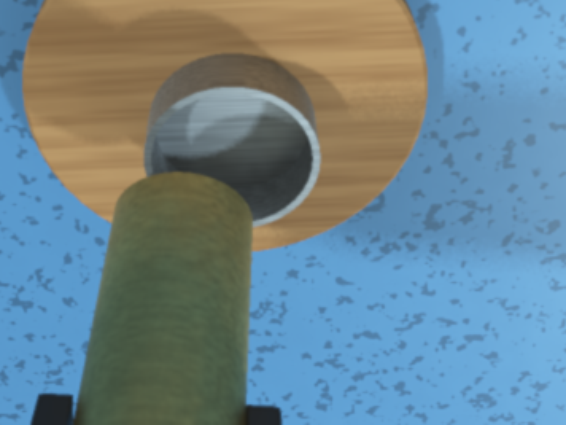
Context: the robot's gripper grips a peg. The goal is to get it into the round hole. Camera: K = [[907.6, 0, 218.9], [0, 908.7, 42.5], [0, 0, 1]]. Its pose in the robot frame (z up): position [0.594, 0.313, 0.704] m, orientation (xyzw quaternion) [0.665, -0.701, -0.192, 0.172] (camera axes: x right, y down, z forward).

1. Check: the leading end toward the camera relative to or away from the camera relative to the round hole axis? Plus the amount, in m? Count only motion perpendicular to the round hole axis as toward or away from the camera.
0.006 m away
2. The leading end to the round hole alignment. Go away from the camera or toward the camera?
Toward
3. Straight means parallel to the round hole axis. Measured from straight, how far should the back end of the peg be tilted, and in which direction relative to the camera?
8°, toward the camera
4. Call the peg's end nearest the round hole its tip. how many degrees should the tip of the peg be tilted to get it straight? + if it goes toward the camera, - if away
-8°
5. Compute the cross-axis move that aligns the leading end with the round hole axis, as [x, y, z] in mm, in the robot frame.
[5.2, -8.0, 0.0]
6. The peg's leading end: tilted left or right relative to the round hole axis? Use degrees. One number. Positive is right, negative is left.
2
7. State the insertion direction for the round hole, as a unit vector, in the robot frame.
[0.00, 0.00, -1.00]
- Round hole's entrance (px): (231, 161)
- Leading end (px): (183, 221)
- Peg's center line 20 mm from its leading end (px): (170, 329)
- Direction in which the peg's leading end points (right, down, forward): [0.06, -0.61, 0.79]
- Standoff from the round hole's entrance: 0.008 m
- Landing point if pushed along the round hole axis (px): (185, 188)
